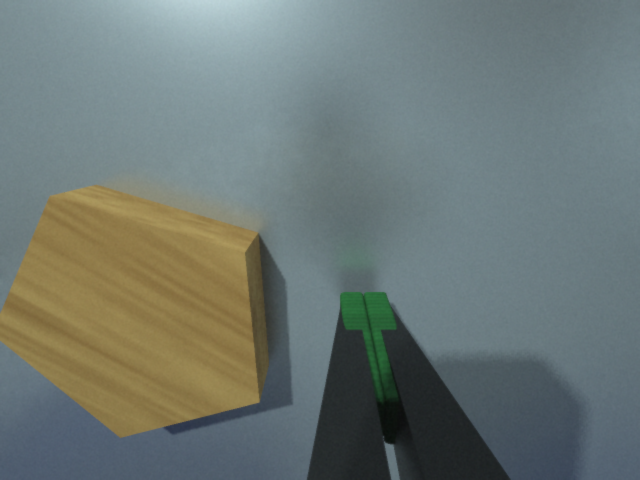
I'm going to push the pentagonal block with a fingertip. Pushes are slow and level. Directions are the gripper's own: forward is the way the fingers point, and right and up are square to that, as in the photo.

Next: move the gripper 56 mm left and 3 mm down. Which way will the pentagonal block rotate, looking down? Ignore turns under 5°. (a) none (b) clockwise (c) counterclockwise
a
